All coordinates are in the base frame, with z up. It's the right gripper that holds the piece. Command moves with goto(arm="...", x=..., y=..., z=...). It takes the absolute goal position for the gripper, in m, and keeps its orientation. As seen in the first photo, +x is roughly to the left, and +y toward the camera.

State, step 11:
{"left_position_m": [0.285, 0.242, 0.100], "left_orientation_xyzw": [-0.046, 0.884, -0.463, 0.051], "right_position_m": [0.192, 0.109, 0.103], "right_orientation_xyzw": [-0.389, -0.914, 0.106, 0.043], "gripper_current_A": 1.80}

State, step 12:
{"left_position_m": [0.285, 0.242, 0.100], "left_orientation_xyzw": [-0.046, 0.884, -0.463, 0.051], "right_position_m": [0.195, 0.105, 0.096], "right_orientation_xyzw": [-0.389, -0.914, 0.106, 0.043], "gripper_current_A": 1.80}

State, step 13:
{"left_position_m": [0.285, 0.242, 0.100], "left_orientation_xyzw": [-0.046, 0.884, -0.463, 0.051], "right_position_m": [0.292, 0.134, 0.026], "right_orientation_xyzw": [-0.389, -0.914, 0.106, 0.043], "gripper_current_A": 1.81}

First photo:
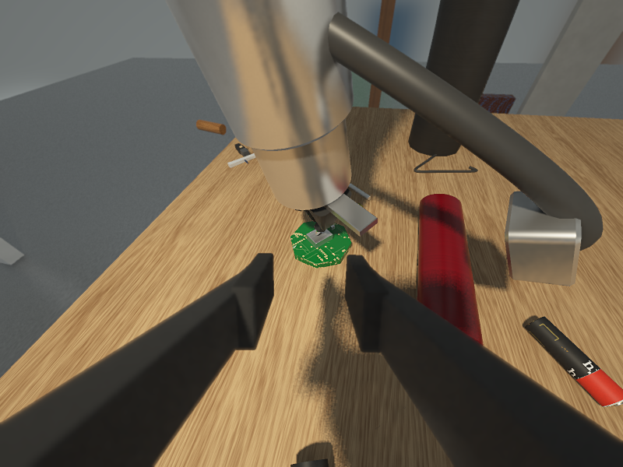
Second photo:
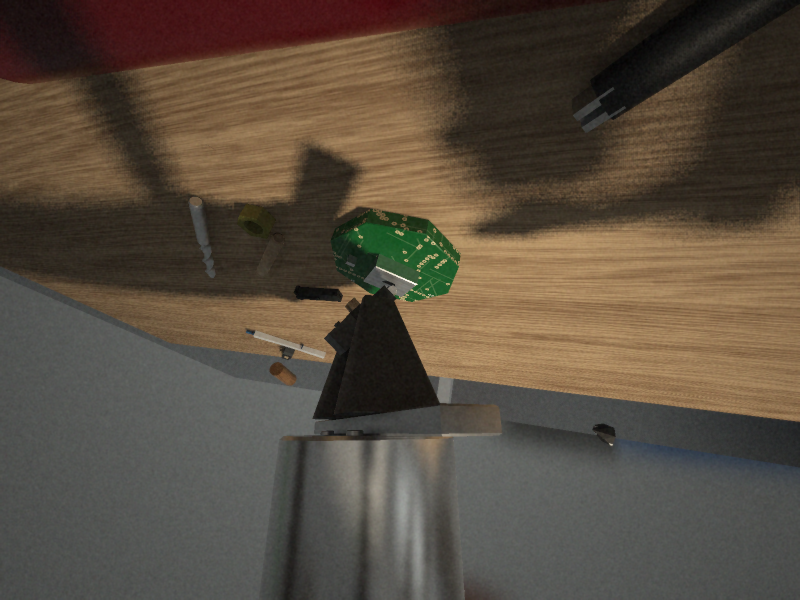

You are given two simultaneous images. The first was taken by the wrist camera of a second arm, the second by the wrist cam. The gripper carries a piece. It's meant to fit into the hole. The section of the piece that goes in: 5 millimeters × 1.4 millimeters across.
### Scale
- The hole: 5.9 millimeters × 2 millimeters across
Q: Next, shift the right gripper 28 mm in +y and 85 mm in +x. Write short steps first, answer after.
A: Now at [0.292, 0.134, 0.026]
Move by [0.085, 0.028, 0.000]
x: 0.292 + 0.085 = 0.377
y: 0.134 + 0.028 = 0.162
z: 0.026 + 0.000 = 0.026
Answer: goto(arm="right", x=0.377, y=0.162, z=0.026)
